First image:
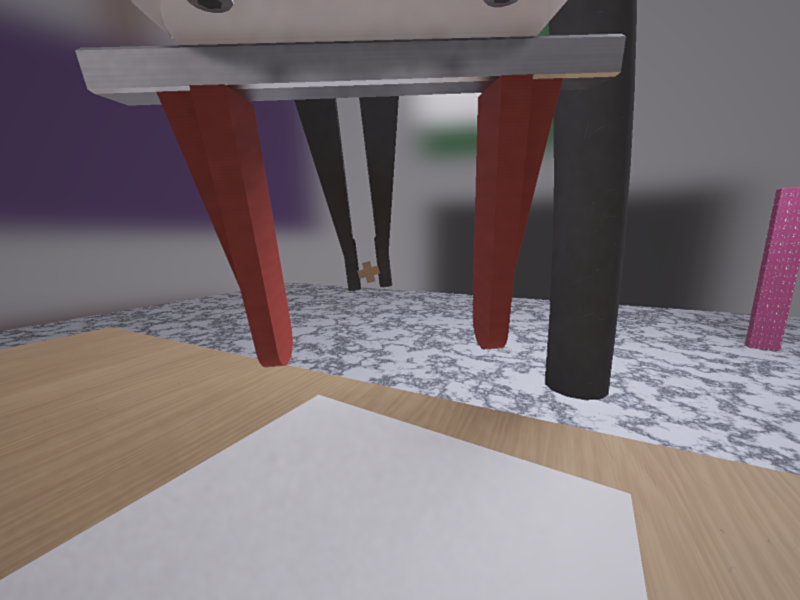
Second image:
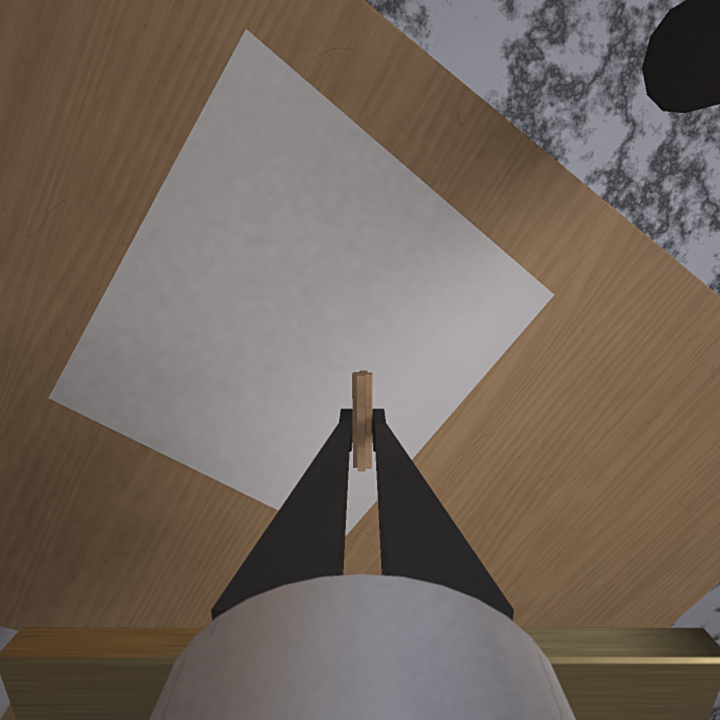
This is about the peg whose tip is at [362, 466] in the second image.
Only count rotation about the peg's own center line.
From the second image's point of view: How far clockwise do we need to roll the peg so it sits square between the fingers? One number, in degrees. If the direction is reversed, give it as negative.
-8

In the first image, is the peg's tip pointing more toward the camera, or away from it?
toward

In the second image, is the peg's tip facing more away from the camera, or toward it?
away
